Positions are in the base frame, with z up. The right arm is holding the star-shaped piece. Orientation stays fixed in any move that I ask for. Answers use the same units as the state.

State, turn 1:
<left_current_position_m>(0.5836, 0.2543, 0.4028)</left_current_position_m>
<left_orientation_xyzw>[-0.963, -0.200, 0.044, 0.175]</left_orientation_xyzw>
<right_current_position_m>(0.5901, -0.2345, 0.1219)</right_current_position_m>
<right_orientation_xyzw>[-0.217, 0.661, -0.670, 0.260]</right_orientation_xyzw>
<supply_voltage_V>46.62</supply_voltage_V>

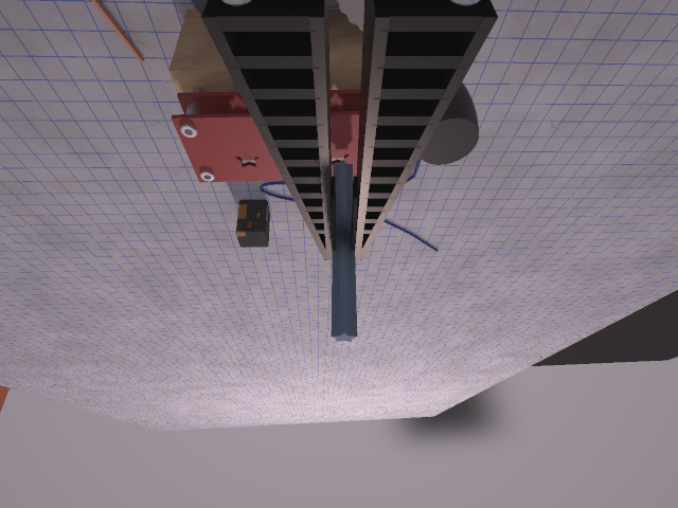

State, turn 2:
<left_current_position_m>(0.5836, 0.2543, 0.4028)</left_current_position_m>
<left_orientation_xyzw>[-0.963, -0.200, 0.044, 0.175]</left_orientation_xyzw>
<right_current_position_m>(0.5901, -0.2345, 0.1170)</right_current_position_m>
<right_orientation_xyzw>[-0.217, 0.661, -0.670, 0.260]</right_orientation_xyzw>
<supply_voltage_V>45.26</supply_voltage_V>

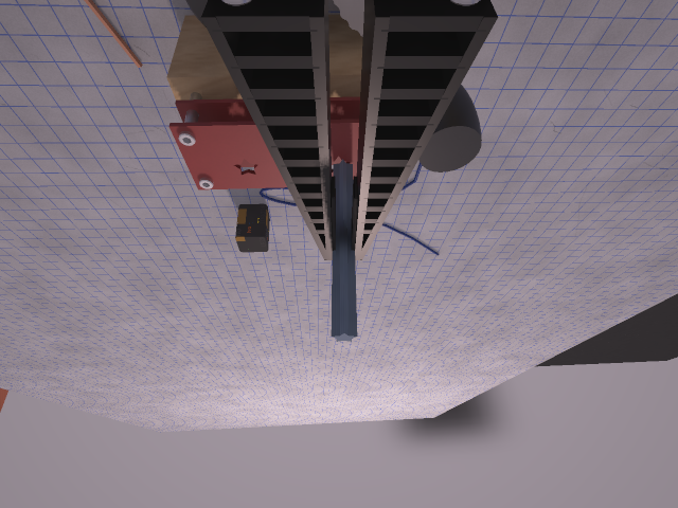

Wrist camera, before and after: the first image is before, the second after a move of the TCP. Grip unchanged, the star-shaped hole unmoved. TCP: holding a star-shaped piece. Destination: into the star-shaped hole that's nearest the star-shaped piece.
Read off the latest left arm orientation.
[-0.963, -0.200, 0.044, 0.175]

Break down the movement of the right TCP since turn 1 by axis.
(0.0000, 0.0000, -0.0049)

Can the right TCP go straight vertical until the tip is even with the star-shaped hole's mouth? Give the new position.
(0.5901, -0.2345, 0.1166)
